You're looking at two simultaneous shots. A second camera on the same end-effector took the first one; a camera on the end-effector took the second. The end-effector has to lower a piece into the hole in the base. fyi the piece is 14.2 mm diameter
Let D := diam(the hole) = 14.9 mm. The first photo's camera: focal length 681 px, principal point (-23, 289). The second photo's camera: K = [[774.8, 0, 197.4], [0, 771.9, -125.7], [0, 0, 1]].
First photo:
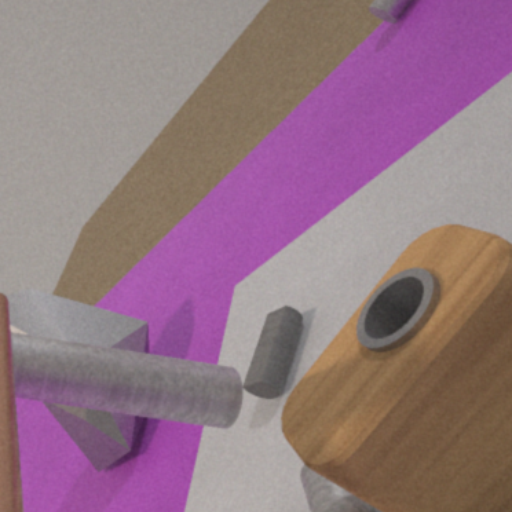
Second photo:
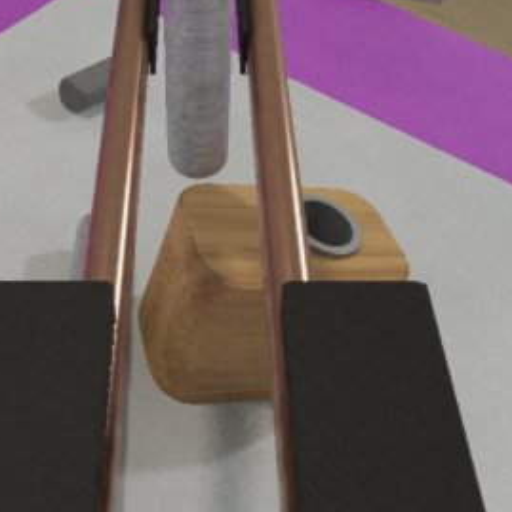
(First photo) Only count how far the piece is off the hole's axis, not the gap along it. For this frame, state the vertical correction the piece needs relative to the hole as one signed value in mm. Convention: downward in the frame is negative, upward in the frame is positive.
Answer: +35 mm
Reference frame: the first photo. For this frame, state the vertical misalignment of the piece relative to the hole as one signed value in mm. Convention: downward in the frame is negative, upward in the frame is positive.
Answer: -35 mm
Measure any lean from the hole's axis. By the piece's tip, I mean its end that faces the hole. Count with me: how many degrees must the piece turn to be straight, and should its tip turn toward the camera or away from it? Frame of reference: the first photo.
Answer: 7 degrees, toward the camera.
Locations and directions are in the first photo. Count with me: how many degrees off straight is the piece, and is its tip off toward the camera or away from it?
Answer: 7 degrees, away from the camera.
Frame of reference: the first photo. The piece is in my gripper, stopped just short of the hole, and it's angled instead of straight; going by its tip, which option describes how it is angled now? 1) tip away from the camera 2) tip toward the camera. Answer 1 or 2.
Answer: 1
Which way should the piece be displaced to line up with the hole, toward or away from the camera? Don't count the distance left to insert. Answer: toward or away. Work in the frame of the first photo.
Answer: toward
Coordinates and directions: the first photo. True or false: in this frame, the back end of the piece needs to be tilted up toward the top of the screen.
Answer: True
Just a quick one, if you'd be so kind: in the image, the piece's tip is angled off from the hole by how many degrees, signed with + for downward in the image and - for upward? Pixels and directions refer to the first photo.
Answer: -20°
